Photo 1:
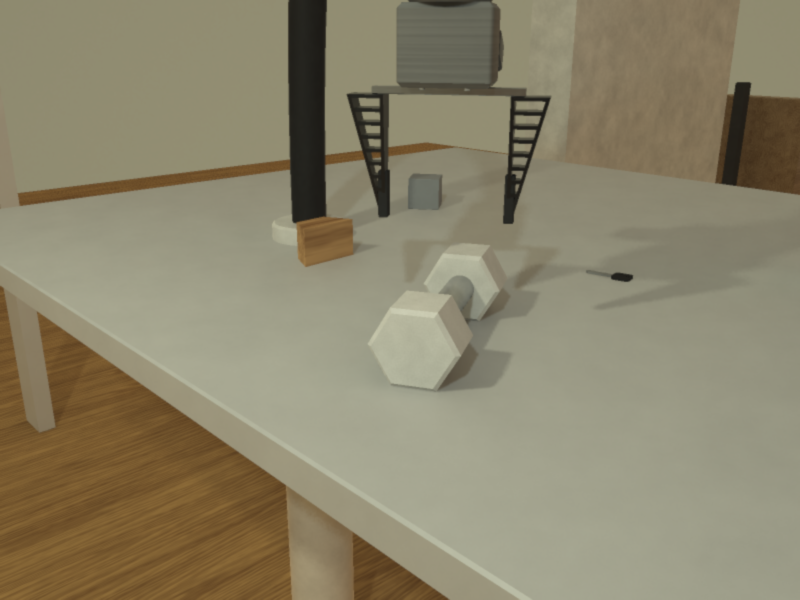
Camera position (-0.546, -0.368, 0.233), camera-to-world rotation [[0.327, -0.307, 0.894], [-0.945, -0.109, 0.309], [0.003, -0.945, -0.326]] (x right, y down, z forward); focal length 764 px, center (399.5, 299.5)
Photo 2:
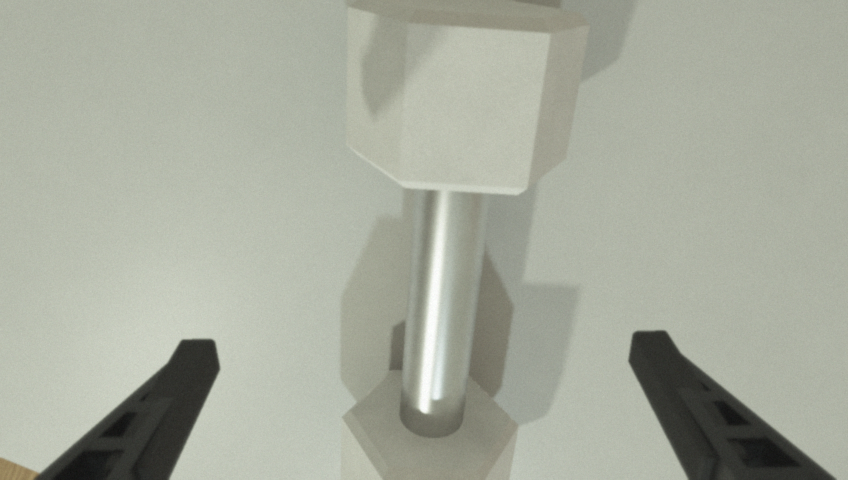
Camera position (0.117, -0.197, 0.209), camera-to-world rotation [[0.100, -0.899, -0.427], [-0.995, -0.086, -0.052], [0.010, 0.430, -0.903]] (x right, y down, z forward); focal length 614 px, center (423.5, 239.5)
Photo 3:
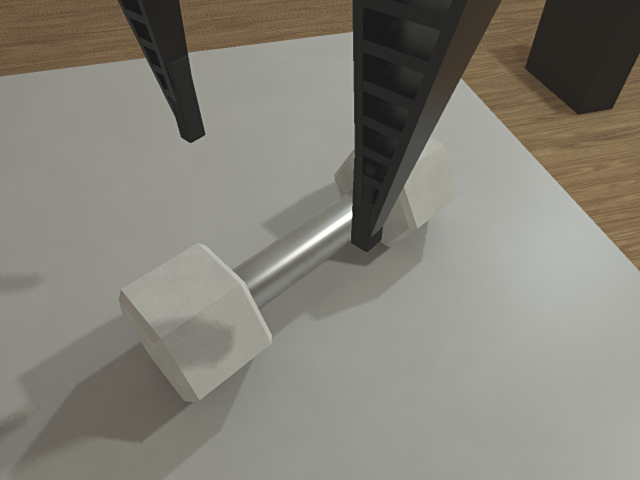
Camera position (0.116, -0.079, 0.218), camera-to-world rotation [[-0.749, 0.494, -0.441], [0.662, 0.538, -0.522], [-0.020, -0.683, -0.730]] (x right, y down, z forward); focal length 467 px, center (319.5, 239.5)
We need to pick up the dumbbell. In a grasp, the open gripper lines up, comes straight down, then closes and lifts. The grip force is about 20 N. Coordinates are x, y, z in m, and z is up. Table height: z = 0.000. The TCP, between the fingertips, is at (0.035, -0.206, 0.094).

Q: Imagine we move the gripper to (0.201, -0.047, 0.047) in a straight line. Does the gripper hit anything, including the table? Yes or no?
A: No
